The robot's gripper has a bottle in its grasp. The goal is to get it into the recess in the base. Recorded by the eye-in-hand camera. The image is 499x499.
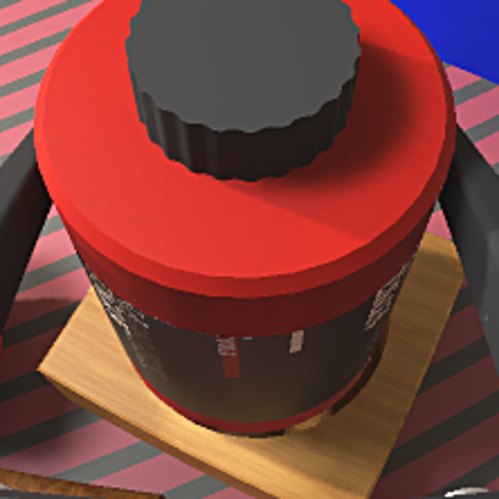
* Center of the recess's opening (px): (258, 310)
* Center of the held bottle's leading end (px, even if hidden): (249, 308)
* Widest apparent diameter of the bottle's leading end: 242 px
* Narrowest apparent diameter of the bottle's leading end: 221 px
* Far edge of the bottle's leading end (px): (232, 204)
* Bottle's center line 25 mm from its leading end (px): (248, 267)
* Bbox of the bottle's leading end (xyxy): [129, 203, 371, 425]
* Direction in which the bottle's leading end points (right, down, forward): [0.00, 0.60, 0.80]
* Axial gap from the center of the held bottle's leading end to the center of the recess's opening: 3.4 mm

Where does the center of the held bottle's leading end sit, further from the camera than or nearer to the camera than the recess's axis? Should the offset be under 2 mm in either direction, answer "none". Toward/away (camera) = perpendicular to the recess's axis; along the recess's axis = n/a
none

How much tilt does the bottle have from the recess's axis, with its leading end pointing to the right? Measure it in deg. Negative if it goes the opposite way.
-3
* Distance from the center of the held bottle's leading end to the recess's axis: 2.1 mm
